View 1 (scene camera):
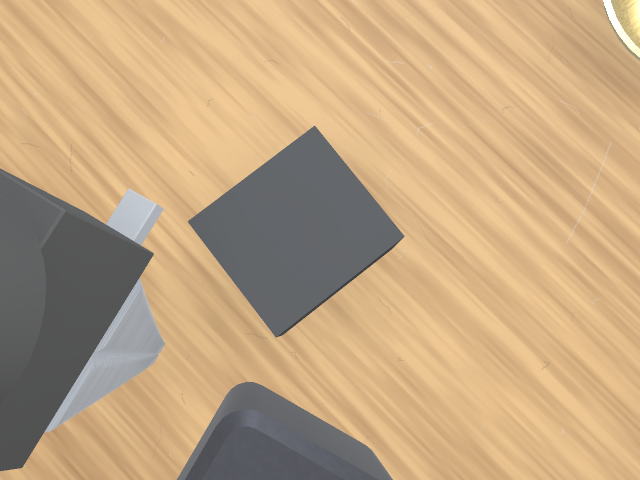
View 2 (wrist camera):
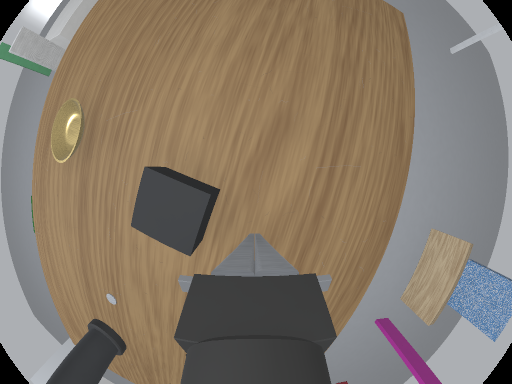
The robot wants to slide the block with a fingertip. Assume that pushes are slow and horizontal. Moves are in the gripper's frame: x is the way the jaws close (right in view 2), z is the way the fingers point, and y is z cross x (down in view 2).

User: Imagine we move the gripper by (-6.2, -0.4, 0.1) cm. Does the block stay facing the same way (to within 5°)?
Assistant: No.
